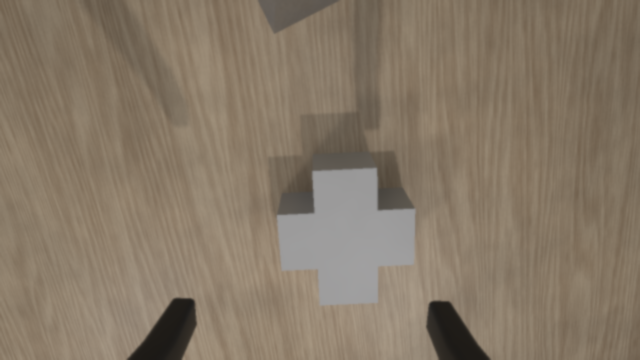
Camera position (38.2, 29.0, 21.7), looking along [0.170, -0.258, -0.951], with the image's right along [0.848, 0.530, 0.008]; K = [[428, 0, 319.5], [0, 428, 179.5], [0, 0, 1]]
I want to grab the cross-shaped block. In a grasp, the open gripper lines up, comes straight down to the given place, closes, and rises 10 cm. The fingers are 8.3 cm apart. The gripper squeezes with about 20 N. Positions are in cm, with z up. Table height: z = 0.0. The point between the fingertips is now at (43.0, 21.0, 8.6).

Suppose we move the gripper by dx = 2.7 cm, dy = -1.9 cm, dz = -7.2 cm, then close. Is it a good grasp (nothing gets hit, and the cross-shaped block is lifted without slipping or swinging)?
Yes.

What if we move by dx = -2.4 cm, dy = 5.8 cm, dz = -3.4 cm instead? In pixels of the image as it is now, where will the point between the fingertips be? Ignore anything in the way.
(337, 125)

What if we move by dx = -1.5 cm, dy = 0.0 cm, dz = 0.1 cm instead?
(274, 296)

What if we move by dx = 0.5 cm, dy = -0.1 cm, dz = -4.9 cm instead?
(321, 257)

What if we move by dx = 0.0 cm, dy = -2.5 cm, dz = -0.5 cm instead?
(278, 353)

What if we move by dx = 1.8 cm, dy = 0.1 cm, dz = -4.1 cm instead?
(346, 276)

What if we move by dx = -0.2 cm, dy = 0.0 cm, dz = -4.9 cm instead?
(309, 249)
